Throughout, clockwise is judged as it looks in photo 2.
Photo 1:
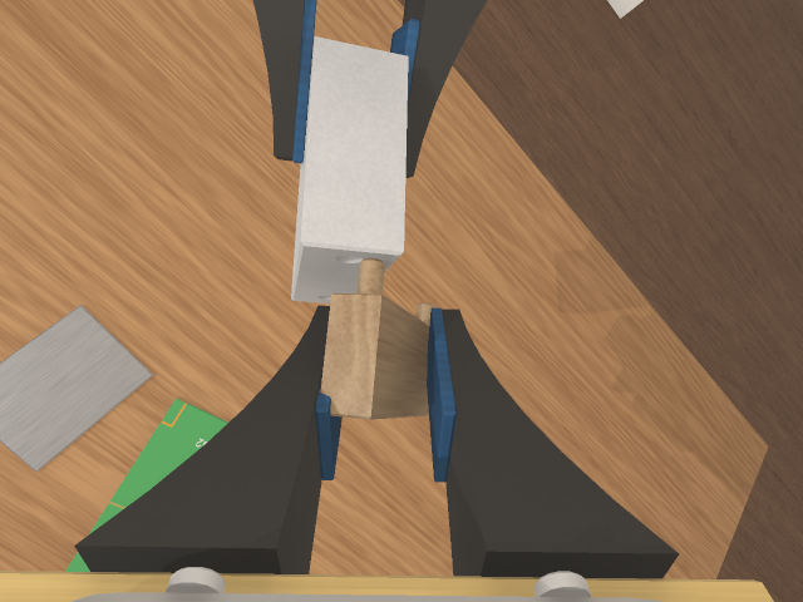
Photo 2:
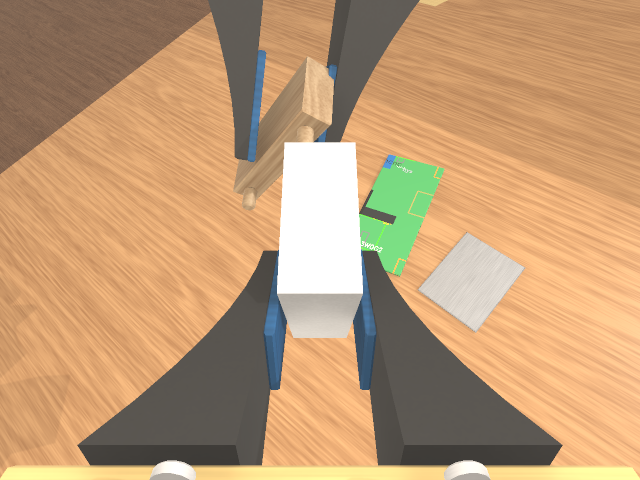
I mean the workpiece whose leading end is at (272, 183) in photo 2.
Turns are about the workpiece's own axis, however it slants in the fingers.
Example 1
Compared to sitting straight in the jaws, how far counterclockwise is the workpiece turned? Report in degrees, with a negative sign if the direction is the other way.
-20
